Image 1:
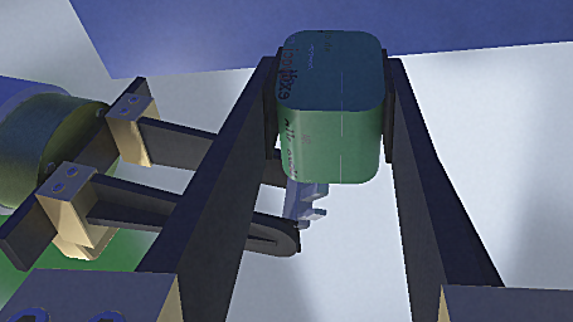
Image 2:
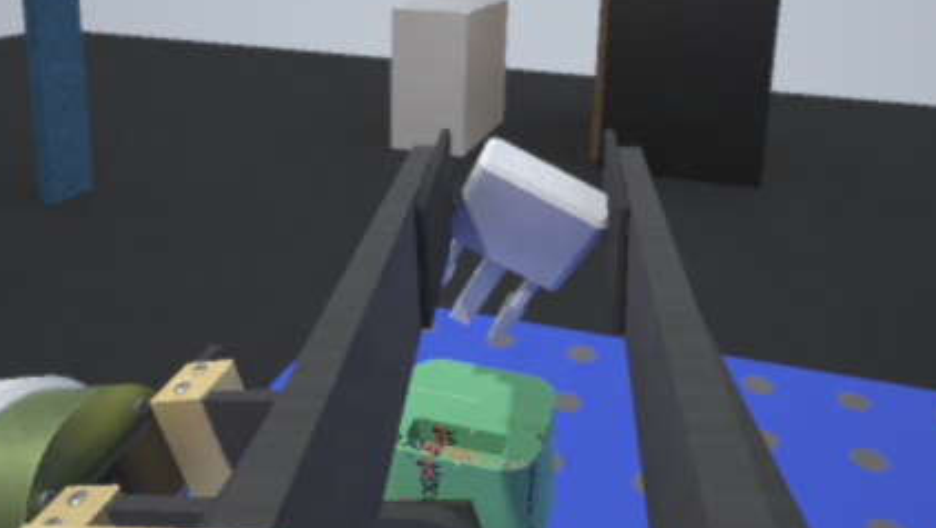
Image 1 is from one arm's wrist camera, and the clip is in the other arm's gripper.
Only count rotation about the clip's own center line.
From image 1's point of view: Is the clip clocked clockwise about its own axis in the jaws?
no

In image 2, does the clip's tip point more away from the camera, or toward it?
away

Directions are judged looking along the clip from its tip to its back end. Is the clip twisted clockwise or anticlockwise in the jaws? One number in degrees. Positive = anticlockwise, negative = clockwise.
17.0
